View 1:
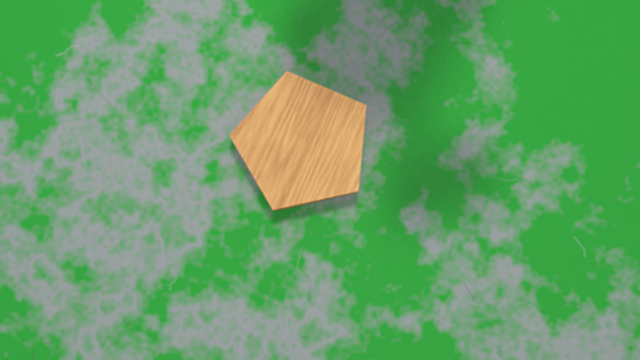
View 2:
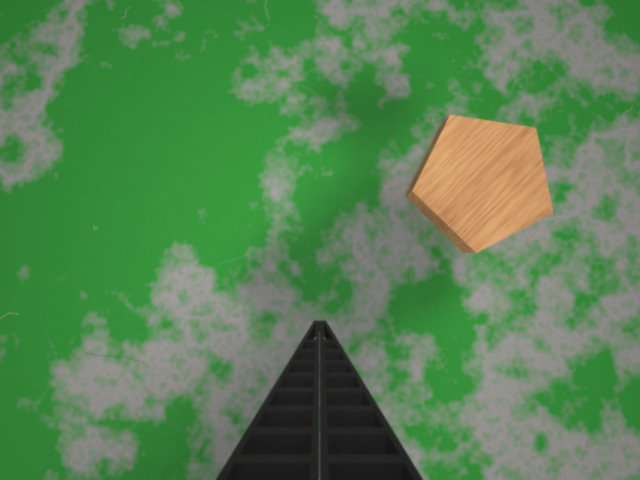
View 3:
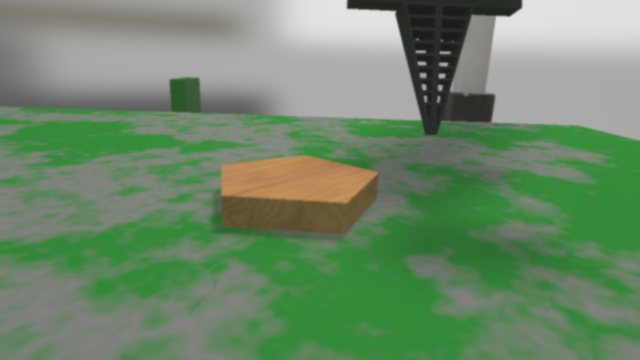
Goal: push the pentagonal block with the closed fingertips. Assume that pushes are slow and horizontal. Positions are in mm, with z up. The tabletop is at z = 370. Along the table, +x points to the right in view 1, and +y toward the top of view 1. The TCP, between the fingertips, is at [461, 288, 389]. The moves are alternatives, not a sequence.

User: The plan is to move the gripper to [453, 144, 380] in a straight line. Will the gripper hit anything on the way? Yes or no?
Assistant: No

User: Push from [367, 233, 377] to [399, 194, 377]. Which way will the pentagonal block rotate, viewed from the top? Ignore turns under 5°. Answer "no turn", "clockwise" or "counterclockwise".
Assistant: no turn

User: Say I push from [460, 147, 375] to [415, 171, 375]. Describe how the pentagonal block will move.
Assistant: It slides, and turns clockwise by about 10° (seen from above).

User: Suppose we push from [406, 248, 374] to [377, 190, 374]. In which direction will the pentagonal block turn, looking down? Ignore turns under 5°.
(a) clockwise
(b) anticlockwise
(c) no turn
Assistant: b

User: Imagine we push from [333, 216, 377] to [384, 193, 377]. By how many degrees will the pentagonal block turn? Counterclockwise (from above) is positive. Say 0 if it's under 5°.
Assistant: 0

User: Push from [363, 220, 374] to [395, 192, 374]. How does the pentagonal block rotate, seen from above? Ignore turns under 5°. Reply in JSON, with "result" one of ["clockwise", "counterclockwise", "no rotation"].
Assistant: {"result": "no rotation"}

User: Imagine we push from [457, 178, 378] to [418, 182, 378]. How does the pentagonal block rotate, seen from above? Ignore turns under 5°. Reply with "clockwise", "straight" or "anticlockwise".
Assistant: straight

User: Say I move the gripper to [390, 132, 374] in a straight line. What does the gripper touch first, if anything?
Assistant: The pentagonal block
